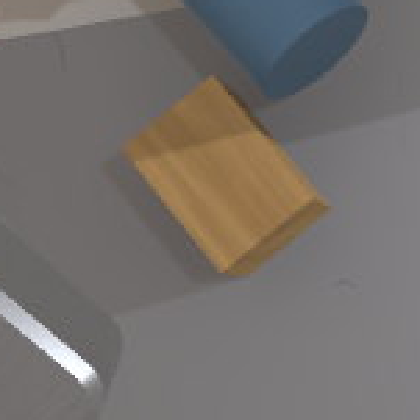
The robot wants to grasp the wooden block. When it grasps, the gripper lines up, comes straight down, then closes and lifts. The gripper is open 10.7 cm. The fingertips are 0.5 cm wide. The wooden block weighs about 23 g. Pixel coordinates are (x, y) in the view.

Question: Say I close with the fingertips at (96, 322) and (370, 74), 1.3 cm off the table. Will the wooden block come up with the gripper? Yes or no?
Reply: Yes
